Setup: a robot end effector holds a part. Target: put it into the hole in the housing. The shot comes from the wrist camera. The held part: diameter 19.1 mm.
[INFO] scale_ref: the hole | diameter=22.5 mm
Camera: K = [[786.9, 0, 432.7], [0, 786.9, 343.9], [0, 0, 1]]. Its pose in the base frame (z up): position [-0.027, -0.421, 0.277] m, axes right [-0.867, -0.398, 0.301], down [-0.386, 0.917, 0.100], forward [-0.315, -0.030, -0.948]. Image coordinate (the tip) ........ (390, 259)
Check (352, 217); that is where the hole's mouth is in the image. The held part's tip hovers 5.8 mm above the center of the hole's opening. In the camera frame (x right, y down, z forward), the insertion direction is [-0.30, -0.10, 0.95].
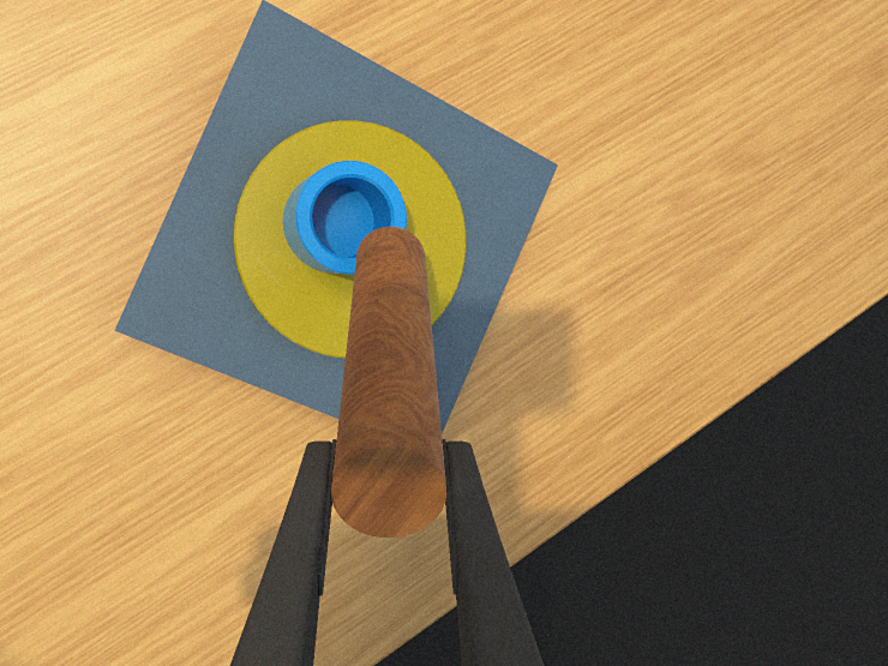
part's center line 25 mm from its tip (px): (390, 297)
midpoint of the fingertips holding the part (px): (389, 449)
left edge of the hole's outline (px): (312, 217)
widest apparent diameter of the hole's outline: 82 px
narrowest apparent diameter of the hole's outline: 78 px
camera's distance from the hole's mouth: 22.4 cm
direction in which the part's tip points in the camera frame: [-0.04, -0.48, 0.88]
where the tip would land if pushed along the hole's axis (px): (385, 259)
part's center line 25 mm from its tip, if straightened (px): (416, 258)
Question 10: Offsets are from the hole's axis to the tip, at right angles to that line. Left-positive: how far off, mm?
-9.4 mm
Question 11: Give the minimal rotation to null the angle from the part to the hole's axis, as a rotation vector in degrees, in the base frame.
[27, -3, 0]
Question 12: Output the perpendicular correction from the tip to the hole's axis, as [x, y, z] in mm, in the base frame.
[13.4, -6.5, 0.0]
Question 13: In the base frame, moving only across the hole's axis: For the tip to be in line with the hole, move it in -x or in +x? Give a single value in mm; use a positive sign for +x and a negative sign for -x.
13.4
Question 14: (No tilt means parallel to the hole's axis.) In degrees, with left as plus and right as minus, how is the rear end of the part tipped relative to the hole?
+14°
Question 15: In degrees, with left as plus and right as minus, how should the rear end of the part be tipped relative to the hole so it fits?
-14°
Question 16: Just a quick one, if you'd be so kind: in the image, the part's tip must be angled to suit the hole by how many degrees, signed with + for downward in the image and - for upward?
+23°
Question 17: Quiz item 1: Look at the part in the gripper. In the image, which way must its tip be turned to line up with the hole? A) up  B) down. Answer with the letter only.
B
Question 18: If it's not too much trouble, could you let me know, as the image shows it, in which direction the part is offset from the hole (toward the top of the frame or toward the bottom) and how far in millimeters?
Toward the bottom of the frame, 11.5 mm
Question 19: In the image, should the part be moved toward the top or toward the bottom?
Top
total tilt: 27°
